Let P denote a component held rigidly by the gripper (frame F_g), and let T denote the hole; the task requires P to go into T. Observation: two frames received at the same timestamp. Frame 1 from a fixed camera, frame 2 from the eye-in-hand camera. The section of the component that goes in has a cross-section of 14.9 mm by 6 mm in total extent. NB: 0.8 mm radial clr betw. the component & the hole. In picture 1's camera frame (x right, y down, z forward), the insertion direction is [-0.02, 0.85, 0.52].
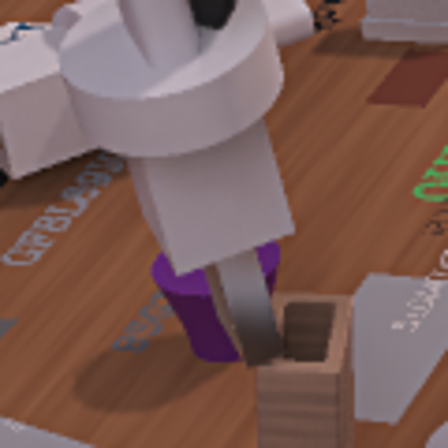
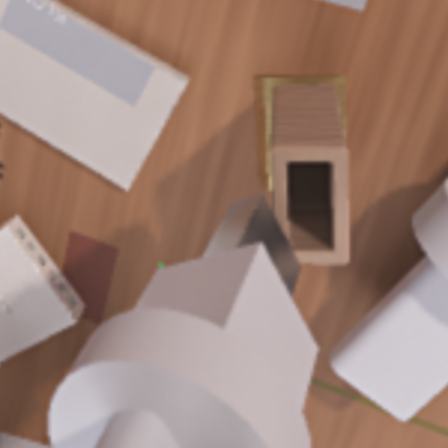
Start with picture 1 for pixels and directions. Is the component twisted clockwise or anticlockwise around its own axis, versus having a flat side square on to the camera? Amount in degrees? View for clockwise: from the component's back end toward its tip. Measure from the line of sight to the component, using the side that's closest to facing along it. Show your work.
Across its tip, its midline runs from [234, 344] to [270, 330]
Square to the camera, that would run from [233, 343] to [271, 332]
So it's rolled about 8° anticlockwise
Final answer: anticlockwise, 8°

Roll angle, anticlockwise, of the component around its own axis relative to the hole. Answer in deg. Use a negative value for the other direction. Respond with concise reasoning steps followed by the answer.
Across its tip, its midline runs from [234, 344] to [270, 330]
Matched to the hole, that would run from [233, 340] to [271, 335]
So it's rolled about 24° anticlockwise
Final answer: +24

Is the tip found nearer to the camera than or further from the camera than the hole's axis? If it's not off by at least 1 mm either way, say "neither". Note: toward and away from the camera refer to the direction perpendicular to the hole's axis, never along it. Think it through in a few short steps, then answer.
Picture 1: tip at [252, 337], hole at [304, 330]
Picture 2: tip at [266, 233], hole at [310, 208]
Let g be the gap along the axis, d the offset away from picture 1's camera, and s the offset to the right in picture 1
s ≈ -7.7 mm
In picture 1 it looks -1.0 mm out along the axis: 0.85 g + 0.53 d + 0.01 s = -1.0
In picture 2 it looks 4.1 mm out along the axis: 0.45 g - 0.89 d - 0.09 s = 4.1
Solving: g = 1.0 mm, d = -3.3 mm
Final answer: nearer

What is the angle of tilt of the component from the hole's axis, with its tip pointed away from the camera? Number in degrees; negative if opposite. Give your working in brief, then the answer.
If it were straight, the component would be seen about 58° from end-on
It's seen about 56° from end-on
Its back end leans 58 - 56 = 2° nearer to the camera, so its tip points further from the camera
Final answer: +2
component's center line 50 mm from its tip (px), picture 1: [165, 45]
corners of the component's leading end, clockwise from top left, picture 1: [220, 320], [256, 307], [285, 354], [248, 369]
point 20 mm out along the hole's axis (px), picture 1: [302, 211]
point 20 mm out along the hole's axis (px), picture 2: [314, 271]
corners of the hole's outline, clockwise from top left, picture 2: [285, 162], [332, 162], [334, 252], [288, 251]
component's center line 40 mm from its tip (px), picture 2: [195, 403]
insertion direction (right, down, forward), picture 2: [0.21, -0.30, 0.93]
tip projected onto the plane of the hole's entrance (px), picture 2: [267, 230]
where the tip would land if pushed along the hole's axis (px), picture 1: [252, 343]

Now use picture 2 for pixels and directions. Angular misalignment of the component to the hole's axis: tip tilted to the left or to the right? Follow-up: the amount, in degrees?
right, 12°

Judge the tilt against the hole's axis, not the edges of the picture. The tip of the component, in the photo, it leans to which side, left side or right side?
right
